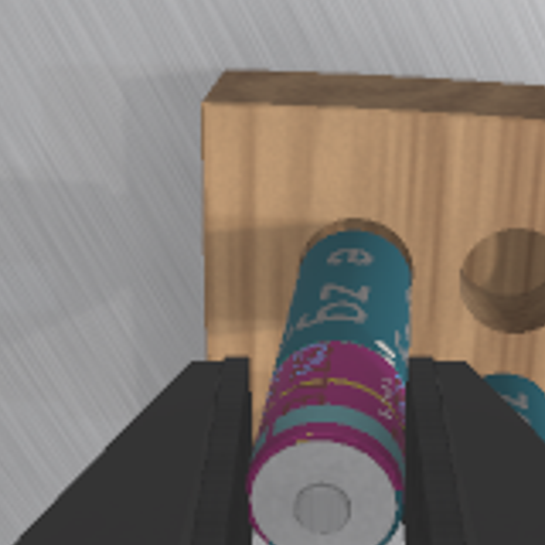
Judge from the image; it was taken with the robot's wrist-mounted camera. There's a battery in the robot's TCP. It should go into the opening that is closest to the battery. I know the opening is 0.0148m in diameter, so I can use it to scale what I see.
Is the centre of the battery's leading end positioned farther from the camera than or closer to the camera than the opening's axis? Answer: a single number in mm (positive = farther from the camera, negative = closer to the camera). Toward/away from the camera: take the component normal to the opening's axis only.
+0.1
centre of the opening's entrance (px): (355, 272)
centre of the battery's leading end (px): (354, 281)
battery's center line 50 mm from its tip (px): (323, 504)
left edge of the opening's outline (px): (298, 265)
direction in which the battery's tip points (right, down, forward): [0.08, -0.52, 0.85]
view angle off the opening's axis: 23°
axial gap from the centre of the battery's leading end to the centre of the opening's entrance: 3.1 mm
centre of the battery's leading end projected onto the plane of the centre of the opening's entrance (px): (355, 272)
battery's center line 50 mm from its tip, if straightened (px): (326, 504)
